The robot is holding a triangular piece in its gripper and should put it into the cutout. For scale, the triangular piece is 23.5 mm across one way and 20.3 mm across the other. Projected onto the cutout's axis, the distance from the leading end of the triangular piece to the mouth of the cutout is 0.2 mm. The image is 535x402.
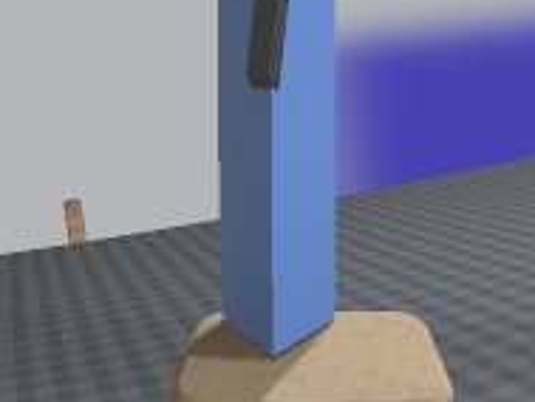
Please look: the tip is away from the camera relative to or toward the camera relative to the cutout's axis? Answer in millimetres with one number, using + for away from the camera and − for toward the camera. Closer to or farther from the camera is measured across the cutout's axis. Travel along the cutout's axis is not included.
0.0

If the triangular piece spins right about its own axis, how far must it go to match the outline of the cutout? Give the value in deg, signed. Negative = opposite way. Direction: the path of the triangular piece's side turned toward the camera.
0
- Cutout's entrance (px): [276, 333]
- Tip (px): [276, 332]
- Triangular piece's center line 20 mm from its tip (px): [275, 236]
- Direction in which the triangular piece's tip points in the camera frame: [0.00, 1.00, 0.04]
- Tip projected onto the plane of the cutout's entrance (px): [276, 333]
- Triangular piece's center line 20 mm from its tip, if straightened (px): [275, 236]
